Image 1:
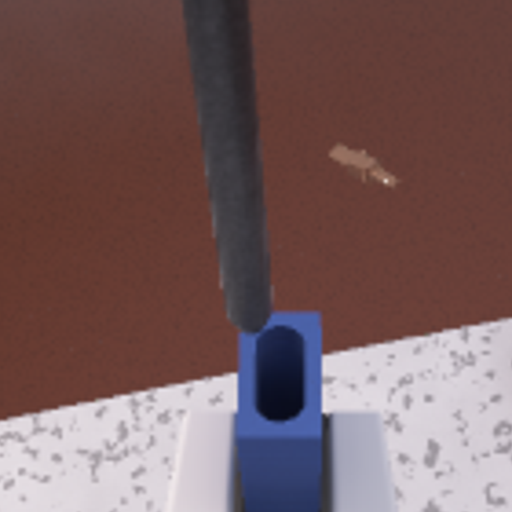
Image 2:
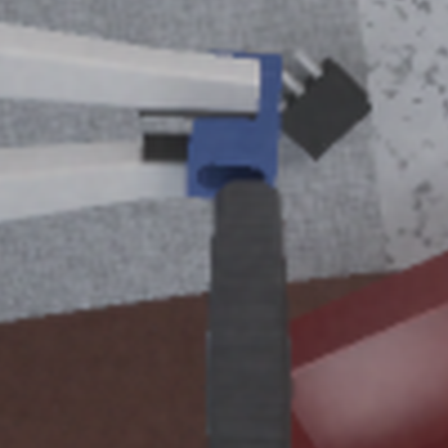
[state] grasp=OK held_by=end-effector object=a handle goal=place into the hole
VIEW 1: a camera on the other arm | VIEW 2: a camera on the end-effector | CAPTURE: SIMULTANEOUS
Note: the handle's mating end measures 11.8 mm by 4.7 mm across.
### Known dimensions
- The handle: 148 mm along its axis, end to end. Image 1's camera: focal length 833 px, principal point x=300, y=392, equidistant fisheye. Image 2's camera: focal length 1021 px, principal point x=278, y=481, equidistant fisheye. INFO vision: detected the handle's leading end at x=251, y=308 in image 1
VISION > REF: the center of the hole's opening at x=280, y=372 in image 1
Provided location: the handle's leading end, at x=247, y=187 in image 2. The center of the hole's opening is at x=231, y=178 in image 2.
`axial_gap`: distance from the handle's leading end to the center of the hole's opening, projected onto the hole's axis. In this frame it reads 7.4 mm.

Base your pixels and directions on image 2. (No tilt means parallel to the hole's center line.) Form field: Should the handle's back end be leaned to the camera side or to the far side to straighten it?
The back end should be leaned 2° to the far side.
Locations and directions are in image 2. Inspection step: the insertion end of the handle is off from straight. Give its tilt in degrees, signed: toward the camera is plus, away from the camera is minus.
-2°
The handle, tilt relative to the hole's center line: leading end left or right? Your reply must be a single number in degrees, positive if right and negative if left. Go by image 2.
-3
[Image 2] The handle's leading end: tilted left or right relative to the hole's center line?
left
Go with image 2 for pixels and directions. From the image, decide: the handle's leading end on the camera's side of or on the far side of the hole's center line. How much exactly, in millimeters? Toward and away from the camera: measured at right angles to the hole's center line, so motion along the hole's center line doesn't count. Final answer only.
3 mm to the camera's side
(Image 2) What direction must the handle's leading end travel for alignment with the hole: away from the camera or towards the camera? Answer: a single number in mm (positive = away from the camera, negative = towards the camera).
3
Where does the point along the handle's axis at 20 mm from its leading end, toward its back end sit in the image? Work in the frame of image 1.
x=235, y=163
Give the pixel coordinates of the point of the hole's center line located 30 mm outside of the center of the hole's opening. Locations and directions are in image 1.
x=272, y=173
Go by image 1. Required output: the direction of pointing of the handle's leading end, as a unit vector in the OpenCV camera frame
[0.03, 0.57, 0.82]
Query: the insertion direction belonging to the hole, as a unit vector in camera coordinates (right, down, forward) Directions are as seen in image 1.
[0.00, 0.53, 0.85]
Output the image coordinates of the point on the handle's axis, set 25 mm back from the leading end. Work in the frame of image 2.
x=248, y=266
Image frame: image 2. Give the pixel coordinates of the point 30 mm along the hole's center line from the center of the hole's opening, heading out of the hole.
x=220, y=274
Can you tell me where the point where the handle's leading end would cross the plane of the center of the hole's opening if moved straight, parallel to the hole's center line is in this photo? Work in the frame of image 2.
x=249, y=166
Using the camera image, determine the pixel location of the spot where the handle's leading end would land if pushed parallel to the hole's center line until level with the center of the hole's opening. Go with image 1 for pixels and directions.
x=254, y=348
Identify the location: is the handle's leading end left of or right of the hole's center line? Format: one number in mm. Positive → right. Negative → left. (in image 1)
-3
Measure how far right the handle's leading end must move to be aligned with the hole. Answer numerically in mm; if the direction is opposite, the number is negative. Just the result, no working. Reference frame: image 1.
3
